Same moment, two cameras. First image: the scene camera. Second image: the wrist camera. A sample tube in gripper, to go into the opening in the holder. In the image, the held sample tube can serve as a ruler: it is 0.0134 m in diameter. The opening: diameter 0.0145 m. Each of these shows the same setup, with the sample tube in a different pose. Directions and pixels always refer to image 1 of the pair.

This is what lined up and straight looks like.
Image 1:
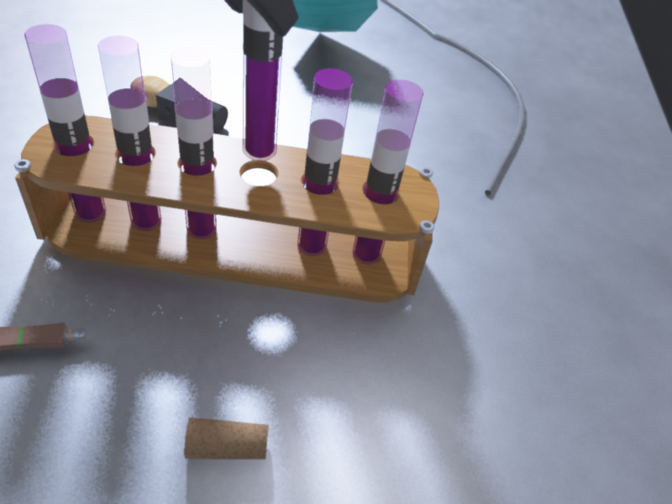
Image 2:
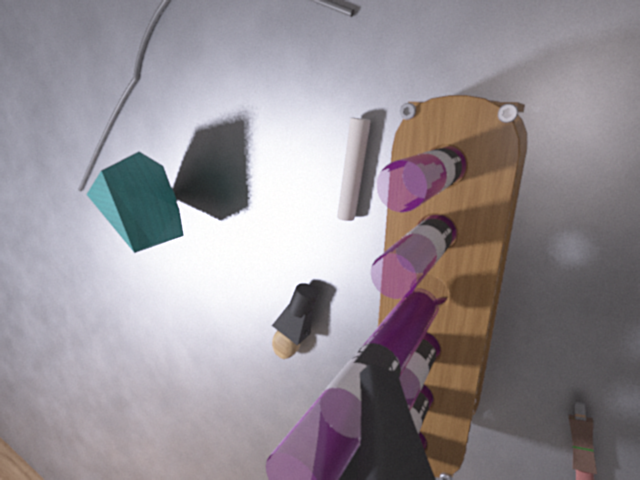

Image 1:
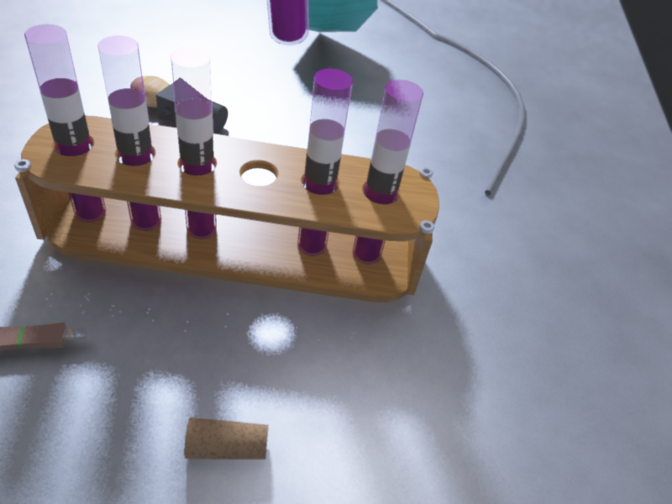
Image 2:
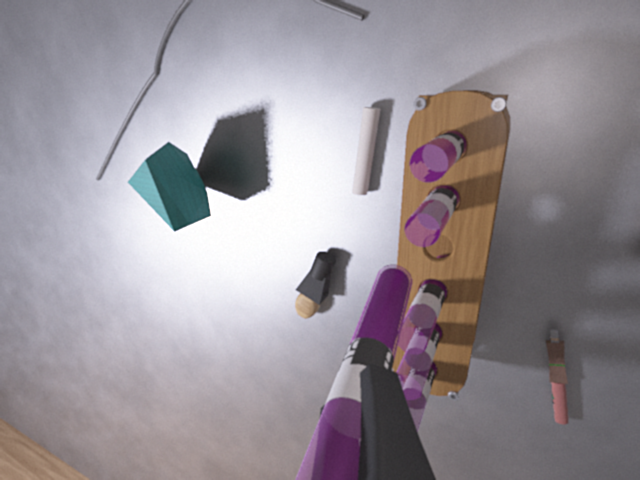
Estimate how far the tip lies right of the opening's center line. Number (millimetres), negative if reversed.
+8.7
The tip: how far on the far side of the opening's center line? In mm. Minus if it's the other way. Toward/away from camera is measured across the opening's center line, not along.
+5.3
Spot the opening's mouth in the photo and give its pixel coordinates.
[258, 172]
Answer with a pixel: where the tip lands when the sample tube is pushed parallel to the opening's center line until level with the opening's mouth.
[280, 165]
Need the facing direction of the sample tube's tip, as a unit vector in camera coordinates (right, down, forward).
[-0.01, 0.59, 0.81]

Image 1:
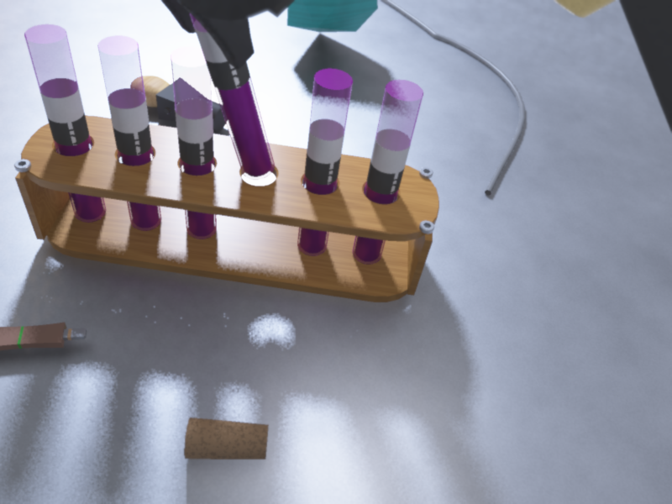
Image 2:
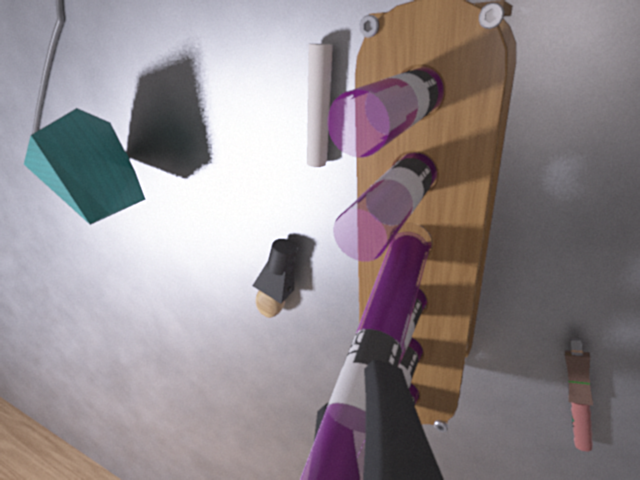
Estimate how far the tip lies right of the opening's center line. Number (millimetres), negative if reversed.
-0.1
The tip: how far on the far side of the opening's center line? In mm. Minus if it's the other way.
-0.3
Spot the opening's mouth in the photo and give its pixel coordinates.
[258, 172]
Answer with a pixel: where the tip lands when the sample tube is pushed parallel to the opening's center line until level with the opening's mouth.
[258, 172]
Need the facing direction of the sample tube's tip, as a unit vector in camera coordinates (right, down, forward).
[0.12, 0.64, 0.76]

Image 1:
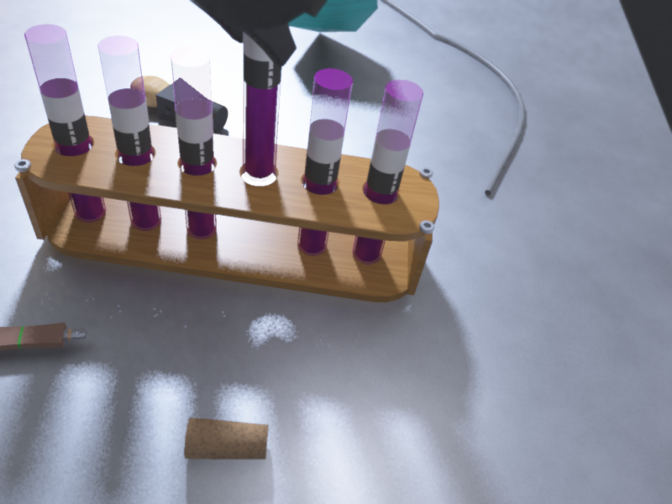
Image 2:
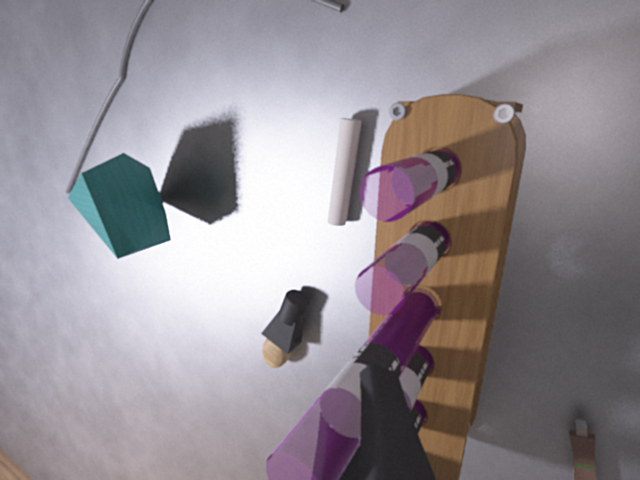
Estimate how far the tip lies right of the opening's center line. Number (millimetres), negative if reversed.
0.0
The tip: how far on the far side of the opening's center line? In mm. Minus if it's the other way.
+0.1
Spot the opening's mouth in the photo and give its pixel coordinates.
[258, 172]
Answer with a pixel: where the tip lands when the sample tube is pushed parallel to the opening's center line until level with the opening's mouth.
[259, 172]
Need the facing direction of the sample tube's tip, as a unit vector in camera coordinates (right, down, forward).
[-0.12, 0.67, 0.73]
